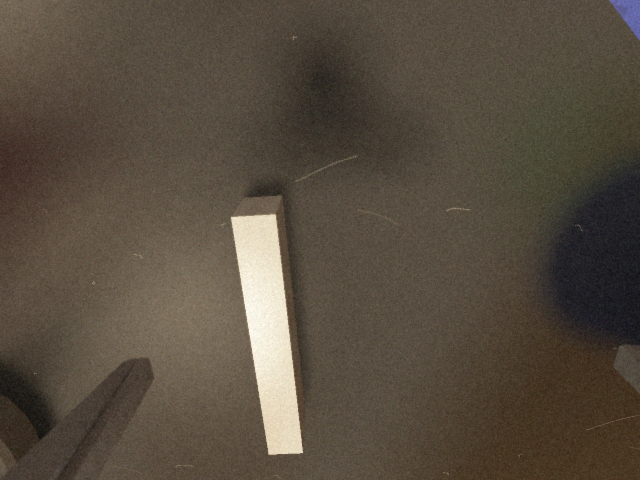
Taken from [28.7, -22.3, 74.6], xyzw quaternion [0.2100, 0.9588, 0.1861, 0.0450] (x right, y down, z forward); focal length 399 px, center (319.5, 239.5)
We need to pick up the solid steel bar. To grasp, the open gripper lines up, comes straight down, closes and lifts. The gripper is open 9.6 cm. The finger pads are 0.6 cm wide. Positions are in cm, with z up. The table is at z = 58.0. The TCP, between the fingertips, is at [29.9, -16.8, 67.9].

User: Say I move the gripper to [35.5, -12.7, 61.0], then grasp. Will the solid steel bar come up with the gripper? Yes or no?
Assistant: No

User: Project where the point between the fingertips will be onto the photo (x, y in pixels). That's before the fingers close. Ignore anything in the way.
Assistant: [274, 370]

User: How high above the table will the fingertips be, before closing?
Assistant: 3.0 cm

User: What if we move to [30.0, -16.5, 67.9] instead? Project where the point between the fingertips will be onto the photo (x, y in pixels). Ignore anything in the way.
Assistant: [381, 373]

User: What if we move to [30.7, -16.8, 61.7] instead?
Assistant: [338, 253]

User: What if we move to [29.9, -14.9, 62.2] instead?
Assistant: [379, 296]

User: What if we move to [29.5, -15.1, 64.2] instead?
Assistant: [397, 317]
